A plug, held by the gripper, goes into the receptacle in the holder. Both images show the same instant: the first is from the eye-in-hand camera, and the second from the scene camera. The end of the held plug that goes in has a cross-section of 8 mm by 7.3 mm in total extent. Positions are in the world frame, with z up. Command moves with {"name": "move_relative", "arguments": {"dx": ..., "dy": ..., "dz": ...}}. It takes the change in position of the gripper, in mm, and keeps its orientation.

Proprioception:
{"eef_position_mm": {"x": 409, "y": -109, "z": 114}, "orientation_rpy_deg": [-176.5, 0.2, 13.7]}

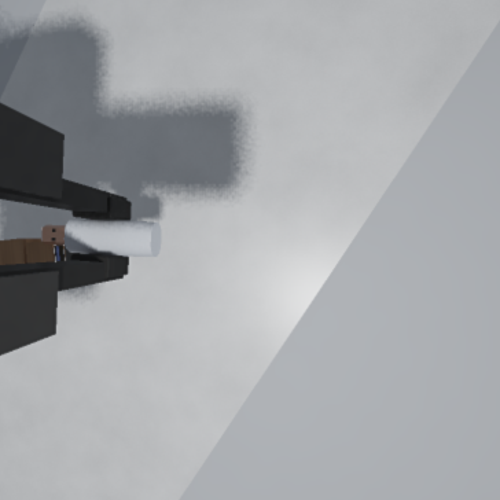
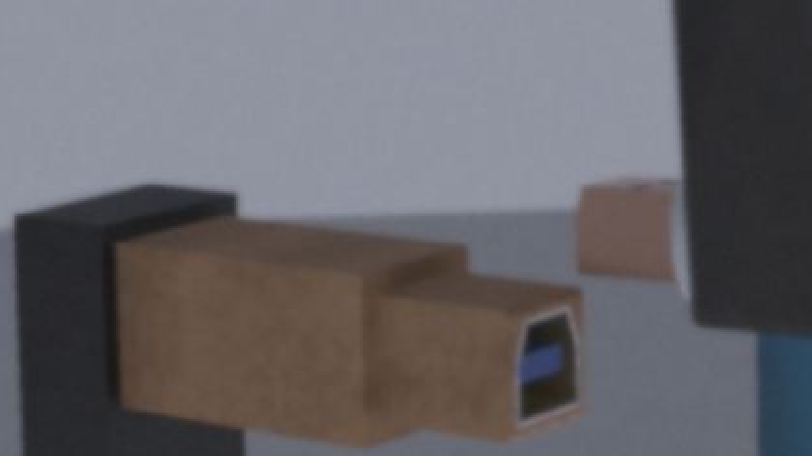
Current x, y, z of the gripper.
{"x": 409, "y": -109, "z": 114}
